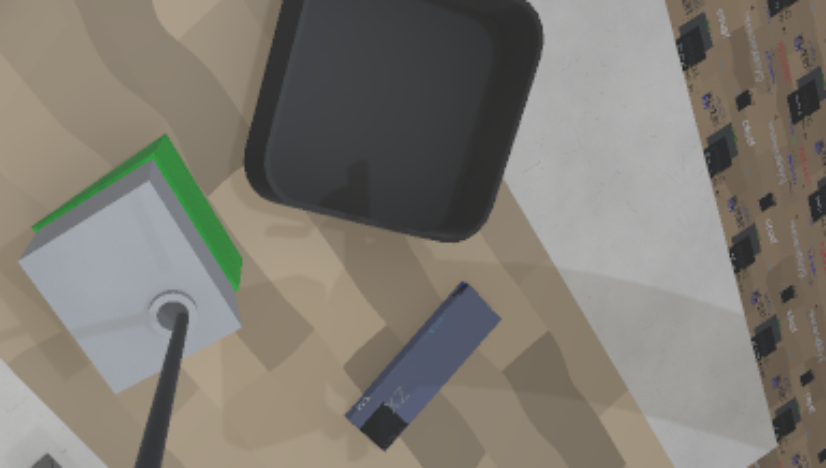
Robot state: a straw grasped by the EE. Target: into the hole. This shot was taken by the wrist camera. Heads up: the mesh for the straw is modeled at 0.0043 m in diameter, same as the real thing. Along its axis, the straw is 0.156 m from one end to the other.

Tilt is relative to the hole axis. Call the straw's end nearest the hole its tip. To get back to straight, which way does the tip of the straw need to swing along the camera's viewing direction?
Toward the camera

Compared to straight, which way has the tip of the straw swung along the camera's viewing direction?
Away from the camera

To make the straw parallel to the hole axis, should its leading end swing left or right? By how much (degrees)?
4° left

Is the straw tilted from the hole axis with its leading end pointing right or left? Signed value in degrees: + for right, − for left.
4

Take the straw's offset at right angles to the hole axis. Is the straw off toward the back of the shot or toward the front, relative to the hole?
Toward the front

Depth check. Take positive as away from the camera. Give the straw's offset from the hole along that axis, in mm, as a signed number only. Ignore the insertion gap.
-4.7

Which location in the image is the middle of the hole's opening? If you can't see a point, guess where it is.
(173, 316)

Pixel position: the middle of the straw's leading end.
(182, 318)

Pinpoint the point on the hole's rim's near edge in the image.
(172, 301)

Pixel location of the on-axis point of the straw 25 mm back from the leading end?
(178, 337)

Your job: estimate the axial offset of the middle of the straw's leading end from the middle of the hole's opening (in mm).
12.2

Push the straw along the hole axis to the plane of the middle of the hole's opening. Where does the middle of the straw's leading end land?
(182, 303)
